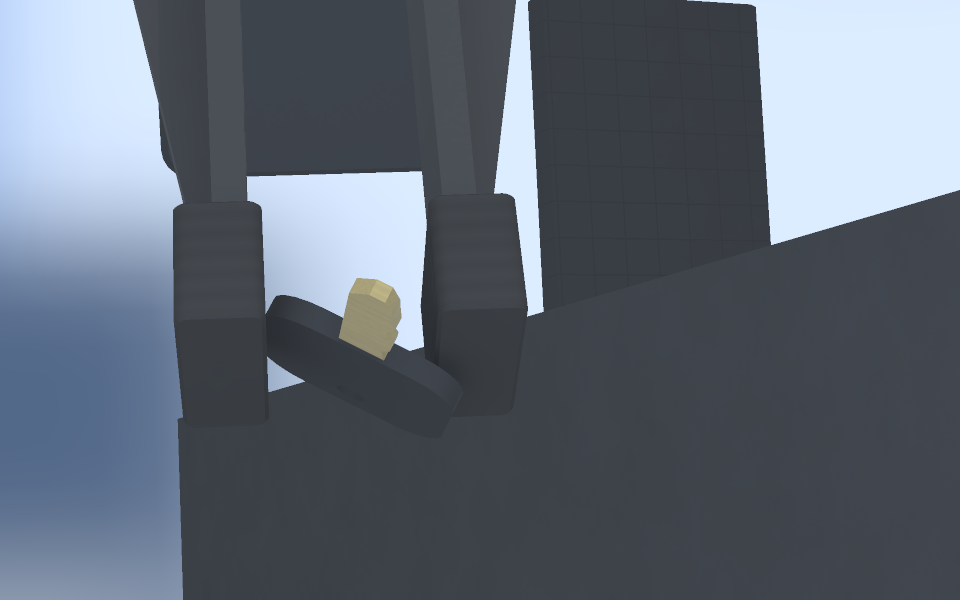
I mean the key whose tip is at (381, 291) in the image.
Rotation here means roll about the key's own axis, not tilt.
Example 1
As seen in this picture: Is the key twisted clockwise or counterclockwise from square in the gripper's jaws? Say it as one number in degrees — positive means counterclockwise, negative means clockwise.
-29
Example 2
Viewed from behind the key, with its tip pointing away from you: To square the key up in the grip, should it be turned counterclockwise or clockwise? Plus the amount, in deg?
clockwise, 29°
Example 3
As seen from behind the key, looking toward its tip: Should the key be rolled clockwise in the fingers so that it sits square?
yes
